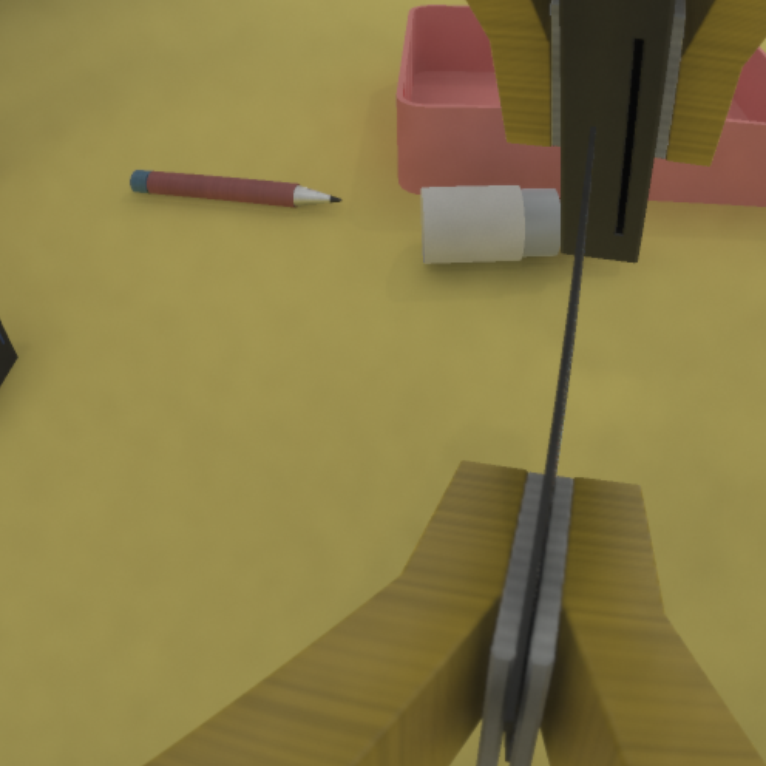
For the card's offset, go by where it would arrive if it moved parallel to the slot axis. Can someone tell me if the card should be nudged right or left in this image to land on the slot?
It should be nudged right.
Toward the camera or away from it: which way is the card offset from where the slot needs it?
Away
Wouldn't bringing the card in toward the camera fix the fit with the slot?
Yes
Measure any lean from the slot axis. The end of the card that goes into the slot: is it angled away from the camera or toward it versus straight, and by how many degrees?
Away from the camera, 10°
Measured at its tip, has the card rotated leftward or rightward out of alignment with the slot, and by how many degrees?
Leftward, 2°
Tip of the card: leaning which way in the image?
Left
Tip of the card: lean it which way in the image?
Right
